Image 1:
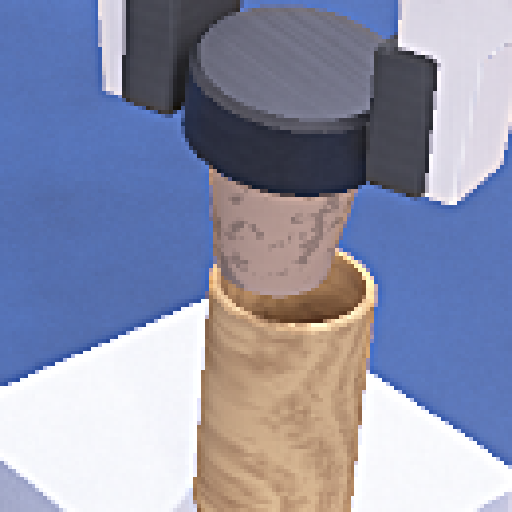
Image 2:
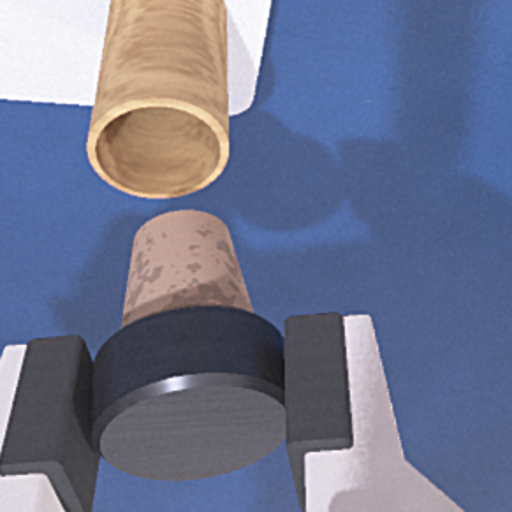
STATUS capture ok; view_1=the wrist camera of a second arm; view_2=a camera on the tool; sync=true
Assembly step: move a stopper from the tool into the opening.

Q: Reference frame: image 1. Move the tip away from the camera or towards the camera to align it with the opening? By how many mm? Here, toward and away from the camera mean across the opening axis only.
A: 9.4 mm away

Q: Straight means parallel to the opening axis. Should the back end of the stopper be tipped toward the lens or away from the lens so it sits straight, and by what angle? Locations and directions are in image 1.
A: Away from the lens, 5°

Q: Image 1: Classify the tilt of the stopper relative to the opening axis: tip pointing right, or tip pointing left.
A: Left

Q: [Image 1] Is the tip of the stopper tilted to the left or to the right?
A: The tip is tilted to the left.
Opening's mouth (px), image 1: [292, 282]
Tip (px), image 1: [271, 259]
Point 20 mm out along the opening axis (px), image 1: [305, 144]
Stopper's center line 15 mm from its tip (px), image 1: [286, 159]
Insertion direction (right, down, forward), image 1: [-0.05, 0.86, 0.51]
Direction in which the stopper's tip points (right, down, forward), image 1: [-0.09, 0.81, 0.59]
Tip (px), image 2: [181, 240]
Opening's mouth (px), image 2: [158, 152]
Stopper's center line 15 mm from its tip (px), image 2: [188, 333]
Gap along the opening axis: 9.0 mm
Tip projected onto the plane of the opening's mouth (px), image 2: [183, 193]
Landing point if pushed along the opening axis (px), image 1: [265, 321]

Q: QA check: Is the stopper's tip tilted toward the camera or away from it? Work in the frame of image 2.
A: The tip is tilted 2° toward the camera.

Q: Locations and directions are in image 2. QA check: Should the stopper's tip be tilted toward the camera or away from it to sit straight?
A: The tip should be tilted 2° away from the camera.

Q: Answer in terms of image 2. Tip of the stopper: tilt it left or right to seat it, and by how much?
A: Right by 5°

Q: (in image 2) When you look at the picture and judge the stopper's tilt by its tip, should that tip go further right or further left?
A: The tip should go further right.
